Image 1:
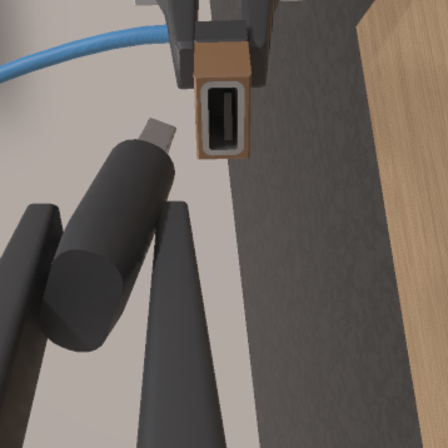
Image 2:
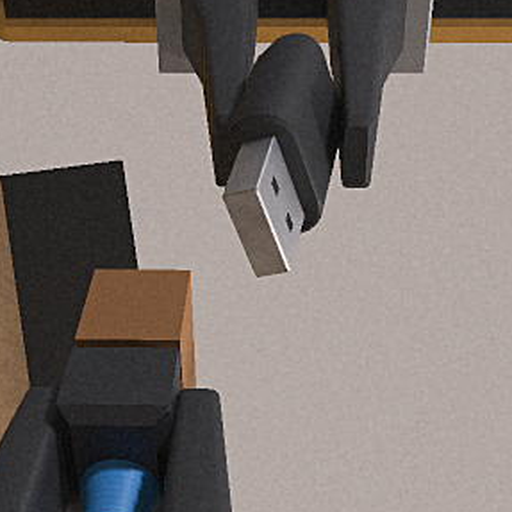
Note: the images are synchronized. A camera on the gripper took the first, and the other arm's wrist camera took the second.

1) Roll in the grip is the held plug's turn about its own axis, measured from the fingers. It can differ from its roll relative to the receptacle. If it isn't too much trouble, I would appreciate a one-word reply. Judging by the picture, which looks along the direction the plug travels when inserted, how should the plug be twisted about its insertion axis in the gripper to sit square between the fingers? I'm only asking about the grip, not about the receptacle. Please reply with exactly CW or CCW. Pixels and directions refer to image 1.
CCW
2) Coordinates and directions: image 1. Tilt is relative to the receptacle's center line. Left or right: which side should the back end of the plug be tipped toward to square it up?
Right
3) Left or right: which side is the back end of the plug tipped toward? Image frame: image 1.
Left
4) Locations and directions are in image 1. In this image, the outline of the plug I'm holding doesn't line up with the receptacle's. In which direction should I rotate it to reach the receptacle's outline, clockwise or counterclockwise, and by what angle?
Counterclockwise, 19.2°.
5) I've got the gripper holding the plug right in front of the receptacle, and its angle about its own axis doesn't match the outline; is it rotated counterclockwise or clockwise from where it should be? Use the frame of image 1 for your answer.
It's rotated 19.2° clockwise from where it should be.
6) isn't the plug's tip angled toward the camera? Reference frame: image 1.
no
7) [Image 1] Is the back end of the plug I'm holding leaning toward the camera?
Yes.
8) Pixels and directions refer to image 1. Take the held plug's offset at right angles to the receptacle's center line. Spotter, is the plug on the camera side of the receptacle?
Yes
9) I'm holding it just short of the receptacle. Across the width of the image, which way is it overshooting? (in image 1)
To the left.
